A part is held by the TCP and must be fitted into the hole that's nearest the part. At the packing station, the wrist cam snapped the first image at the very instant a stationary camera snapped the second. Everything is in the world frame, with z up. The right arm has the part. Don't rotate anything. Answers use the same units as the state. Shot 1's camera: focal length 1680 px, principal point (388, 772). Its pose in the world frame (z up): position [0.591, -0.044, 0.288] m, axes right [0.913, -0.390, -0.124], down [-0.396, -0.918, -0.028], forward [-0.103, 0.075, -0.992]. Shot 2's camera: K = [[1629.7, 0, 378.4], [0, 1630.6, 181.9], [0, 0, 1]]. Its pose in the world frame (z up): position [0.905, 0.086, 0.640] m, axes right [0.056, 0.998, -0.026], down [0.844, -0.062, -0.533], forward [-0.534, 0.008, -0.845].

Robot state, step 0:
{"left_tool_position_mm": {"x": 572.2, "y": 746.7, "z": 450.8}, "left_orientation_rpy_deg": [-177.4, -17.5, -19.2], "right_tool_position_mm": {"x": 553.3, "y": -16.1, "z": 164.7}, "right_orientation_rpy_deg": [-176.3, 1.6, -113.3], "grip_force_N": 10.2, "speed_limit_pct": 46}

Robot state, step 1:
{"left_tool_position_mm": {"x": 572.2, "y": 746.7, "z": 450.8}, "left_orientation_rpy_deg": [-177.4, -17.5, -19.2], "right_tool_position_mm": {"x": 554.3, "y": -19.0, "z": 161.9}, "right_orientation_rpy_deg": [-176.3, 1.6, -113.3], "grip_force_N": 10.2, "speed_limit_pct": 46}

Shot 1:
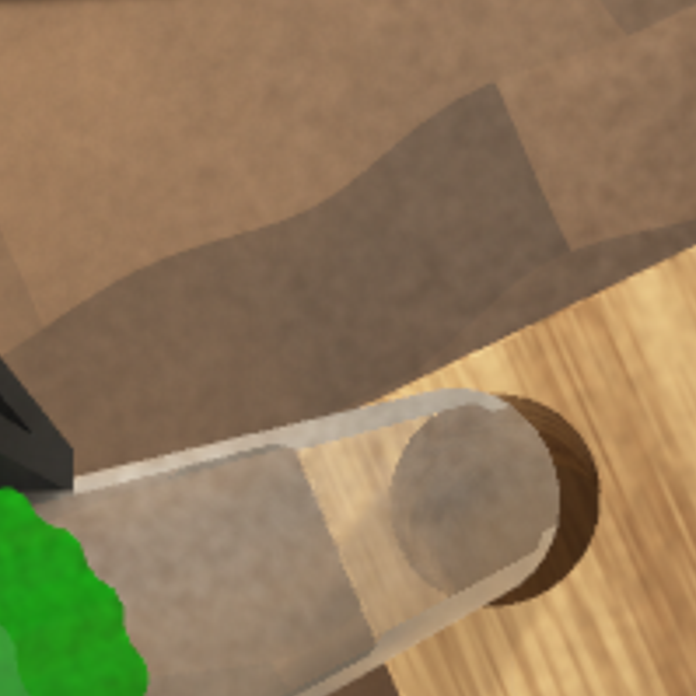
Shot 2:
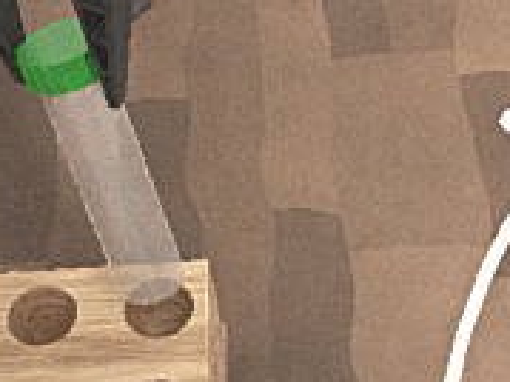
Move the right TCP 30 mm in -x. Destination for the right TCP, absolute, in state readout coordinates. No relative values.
{"x": 524.3, "y": -19.0, "z": 161.9}
